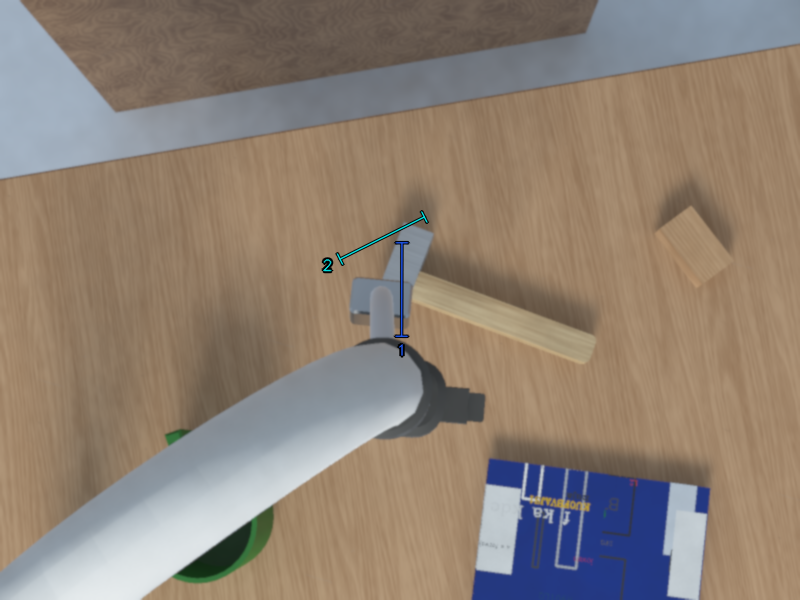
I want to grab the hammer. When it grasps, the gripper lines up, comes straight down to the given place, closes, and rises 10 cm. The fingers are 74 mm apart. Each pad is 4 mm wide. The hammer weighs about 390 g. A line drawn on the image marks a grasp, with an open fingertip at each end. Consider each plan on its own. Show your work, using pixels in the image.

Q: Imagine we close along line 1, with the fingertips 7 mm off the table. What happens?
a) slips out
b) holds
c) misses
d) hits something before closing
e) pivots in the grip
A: Open fingertips: (401, 336) and (401, 242)
Way in: a finger hits the hammer at (404, 237).
Answer: d

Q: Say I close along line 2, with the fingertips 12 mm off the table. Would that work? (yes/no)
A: Open fingertips: (340, 259) and (424, 217)
Way in: clear.
The fingers overlap it by 12 mm from their tips.
They only catch its edge, so the first finger pushes it aside.
Answer: no
